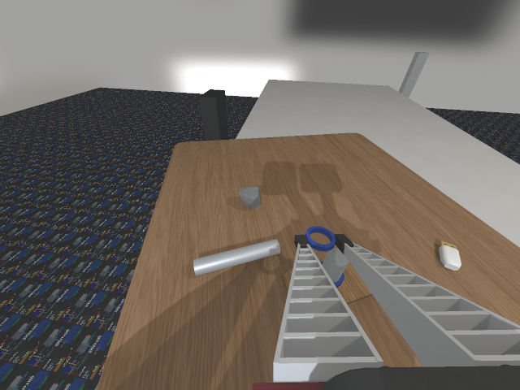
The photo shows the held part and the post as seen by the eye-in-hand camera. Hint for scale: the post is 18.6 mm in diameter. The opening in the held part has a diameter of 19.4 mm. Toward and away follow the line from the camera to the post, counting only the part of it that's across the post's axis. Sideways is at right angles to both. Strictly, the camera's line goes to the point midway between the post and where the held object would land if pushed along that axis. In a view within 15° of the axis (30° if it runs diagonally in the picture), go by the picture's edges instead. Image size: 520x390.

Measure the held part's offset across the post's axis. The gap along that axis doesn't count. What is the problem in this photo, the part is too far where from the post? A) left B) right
A

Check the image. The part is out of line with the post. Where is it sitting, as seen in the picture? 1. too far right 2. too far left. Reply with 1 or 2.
2

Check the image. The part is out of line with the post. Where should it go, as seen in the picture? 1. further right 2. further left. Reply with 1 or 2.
1

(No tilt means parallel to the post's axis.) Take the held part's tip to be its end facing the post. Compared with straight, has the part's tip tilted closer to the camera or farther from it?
Closer to the camera.
